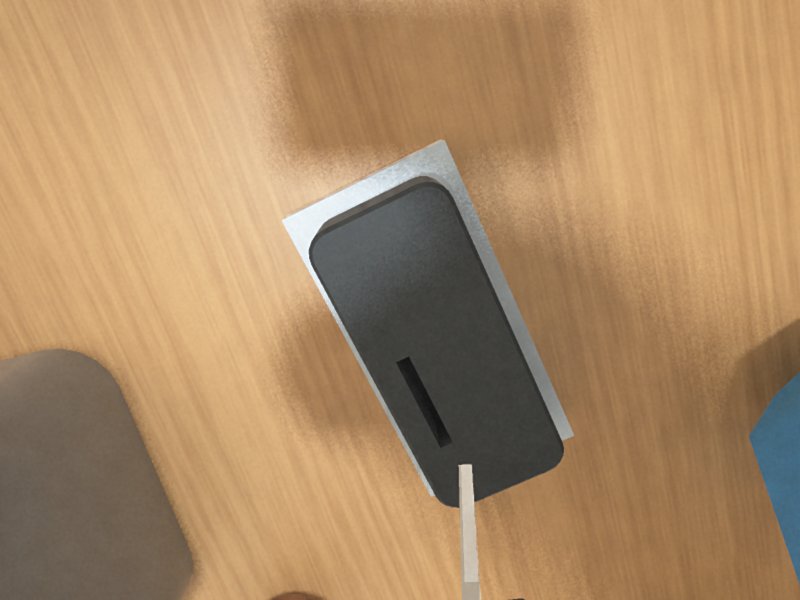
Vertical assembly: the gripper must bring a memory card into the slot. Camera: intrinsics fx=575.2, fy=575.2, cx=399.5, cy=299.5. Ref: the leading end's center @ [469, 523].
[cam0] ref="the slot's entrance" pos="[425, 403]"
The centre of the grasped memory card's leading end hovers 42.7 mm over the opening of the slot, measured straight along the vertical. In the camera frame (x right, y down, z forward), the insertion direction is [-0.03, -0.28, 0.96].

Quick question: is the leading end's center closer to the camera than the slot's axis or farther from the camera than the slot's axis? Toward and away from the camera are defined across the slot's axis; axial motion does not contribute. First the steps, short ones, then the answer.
Leading end at [469, 523], slot at [425, 403]
Gap along the axis ≈ 42.7 mm
Pushed straight in, it lands at [443, 407]
Its miss has a component of 7.8 px farther from the camera
Scale that way ≈ 3.76 px/mm
Offset = 7.8 / 3.76 = 2.1 mm
=> Farther
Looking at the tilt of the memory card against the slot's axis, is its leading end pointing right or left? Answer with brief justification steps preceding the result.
Leading end at [469, 523]
10 mm back along its center line: [471, 569]
If it were straight, that would be at [479, 566]
The difference has a component of 7.8 px left
At about 6.52 px/mm, that's 7.8 / 6.52 = 1.2 mm
Its back end leans asin(1.2 / 10) = 7° that way, so its leading end points right
=> Right
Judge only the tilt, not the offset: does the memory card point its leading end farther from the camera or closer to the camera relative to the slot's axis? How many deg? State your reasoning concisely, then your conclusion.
Leading end at [469, 523]
10 mm back along its center line: [471, 569]
If it were straight, that would be at [479, 566]
The difference has a component of 2.1 px farther from the camera
At about 5.36 px/mm, that's 2.1 / 5.36 = 0.4 mm
Its back end leans asin(0.4 / 10) = 2° that way, so its leading end points closer to the camera
=> 2° closer
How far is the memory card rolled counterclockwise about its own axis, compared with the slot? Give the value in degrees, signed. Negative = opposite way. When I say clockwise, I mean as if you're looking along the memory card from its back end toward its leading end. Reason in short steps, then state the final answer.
Across its leading end, its midline runs from [463, 523] to [475, 523]
Matched to the slot, that would run from [463, 525] to [475, 521]
So it's rolled about 20° clockwise
=> -20
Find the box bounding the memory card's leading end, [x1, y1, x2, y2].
[458, 463, 479, 578]
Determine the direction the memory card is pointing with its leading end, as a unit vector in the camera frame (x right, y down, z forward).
[0.08, -0.34, 0.94]
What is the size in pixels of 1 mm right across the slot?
4.2
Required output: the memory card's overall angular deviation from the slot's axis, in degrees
7
